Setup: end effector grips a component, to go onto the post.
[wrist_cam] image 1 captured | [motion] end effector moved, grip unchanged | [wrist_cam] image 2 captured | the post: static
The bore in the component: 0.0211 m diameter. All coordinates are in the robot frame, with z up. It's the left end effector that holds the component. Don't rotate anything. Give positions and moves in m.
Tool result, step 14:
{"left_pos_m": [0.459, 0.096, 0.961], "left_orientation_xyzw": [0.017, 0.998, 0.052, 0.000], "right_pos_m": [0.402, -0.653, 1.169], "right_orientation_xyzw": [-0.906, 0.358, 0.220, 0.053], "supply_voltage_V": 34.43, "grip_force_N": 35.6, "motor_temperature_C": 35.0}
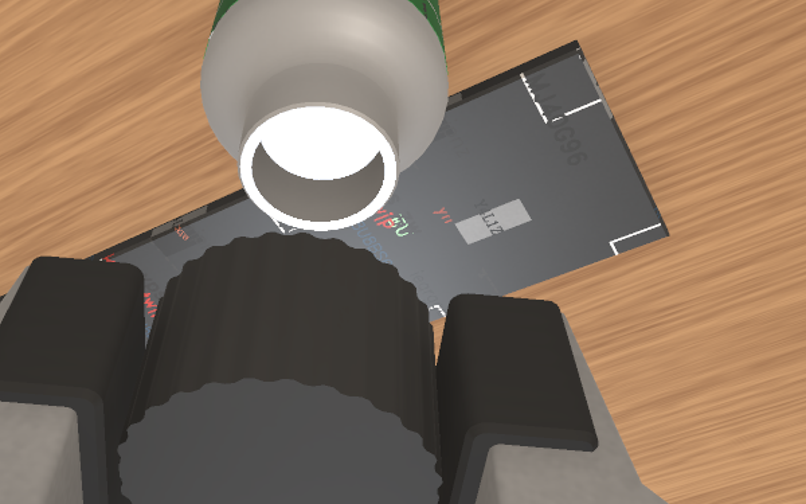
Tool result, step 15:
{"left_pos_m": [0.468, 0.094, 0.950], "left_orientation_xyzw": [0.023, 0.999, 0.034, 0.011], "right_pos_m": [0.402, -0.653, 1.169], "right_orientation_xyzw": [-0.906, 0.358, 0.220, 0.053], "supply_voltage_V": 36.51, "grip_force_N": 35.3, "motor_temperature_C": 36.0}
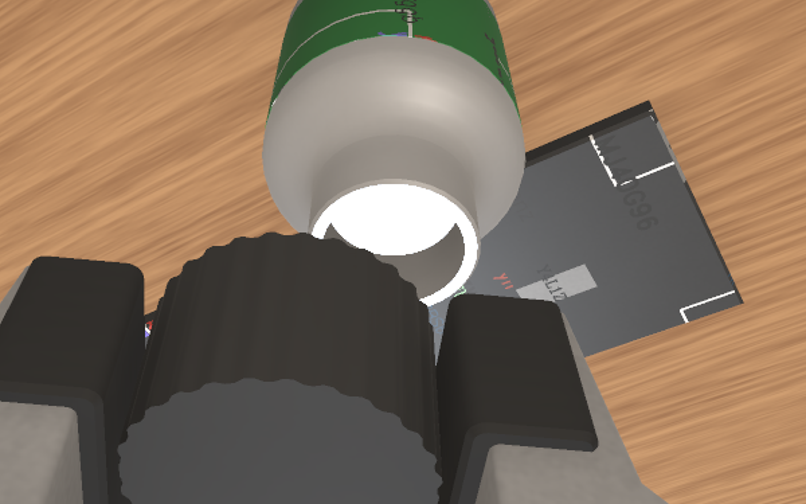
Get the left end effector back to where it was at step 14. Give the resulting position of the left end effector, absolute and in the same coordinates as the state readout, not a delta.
[0.459, 0.096, 0.961]
